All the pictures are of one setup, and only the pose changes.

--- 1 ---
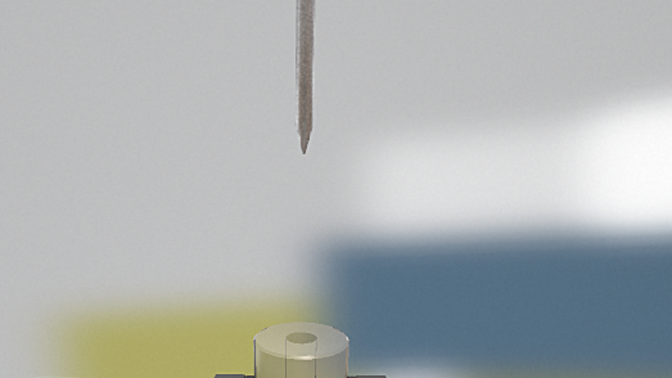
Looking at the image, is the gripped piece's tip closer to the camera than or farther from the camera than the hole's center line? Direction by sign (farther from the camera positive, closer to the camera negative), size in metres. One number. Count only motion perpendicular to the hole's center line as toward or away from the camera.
0.0000
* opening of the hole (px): (301, 337)
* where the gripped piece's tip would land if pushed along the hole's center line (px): (301, 337)
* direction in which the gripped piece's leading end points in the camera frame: [-0.02, 0.94, 0.35]

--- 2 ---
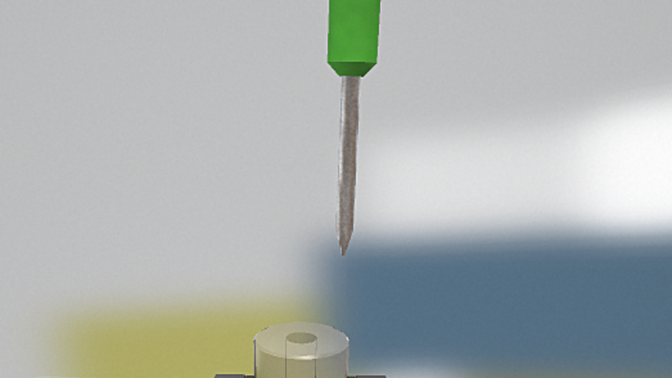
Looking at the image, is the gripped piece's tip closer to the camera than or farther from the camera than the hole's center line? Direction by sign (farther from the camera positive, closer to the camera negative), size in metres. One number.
-0.0029
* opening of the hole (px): (301, 337)
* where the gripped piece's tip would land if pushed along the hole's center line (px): (339, 345)
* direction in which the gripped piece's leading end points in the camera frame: [-0.02, 0.94, 0.35]

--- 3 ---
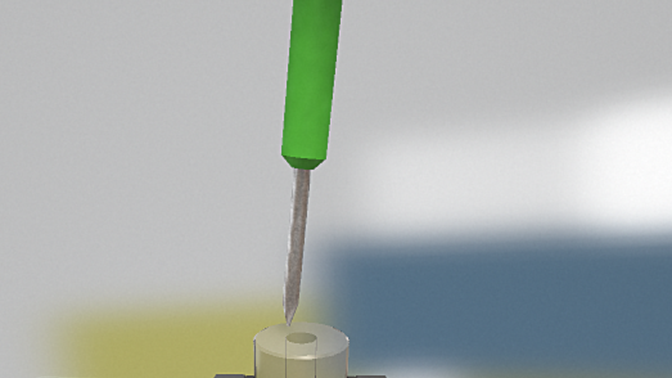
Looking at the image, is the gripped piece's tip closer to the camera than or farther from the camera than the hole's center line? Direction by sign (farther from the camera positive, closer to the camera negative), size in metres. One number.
-0.0004
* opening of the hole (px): (301, 337)
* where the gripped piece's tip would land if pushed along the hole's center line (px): (288, 338)
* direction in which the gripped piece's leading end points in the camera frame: [-0.09, 0.94, 0.32]

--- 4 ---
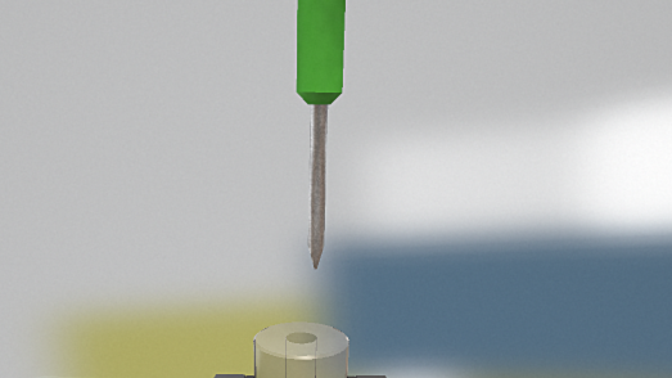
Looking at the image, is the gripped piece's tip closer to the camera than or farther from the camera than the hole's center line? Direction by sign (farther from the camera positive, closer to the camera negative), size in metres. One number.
0.0024
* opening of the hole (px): (301, 337)
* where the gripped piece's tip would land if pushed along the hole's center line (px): (314, 332)
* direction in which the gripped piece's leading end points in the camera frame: [-0.02, 0.94, 0.35]

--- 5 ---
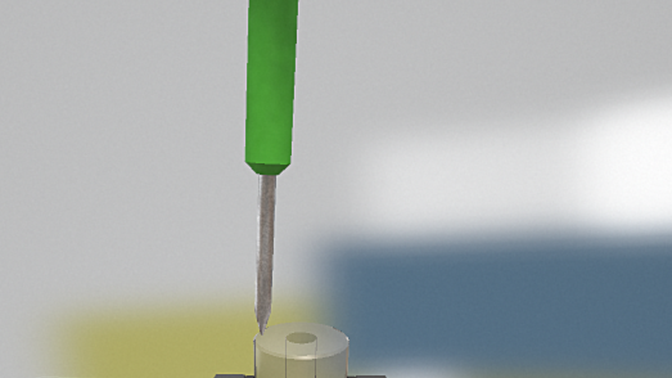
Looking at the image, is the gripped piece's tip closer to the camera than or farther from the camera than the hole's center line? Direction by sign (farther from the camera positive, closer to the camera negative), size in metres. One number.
-0.0021
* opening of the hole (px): (301, 337)
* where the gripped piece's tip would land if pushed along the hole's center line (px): (262, 342)
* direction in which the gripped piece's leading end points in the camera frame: [-0.05, 0.95, 0.31]
